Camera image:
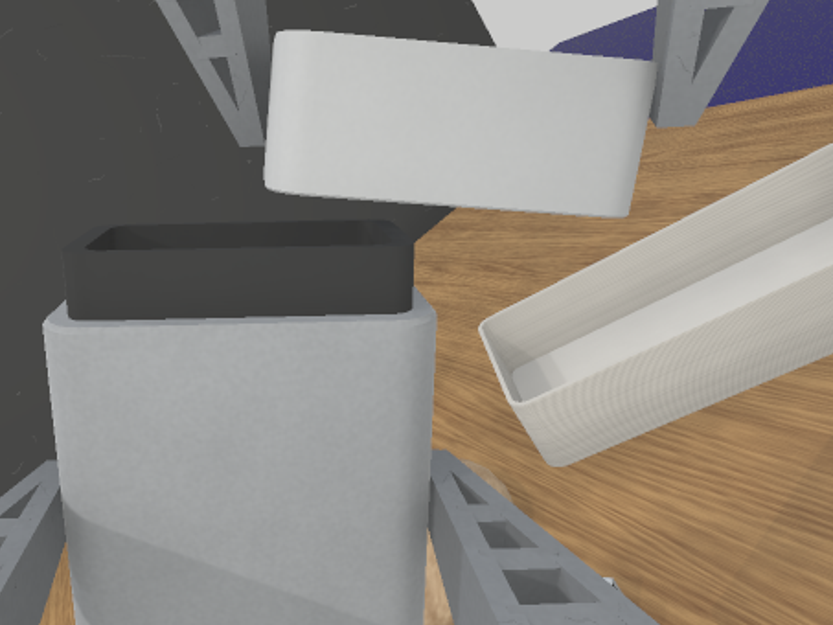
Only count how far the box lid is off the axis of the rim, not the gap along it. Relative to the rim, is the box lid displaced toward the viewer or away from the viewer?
Away from the viewer
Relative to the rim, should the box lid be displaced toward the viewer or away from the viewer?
Toward the viewer
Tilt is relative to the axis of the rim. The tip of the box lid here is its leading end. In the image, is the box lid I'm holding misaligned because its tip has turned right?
No
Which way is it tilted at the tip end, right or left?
left
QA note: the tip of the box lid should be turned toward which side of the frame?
Right
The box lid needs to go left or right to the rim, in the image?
Left
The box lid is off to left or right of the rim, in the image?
Right
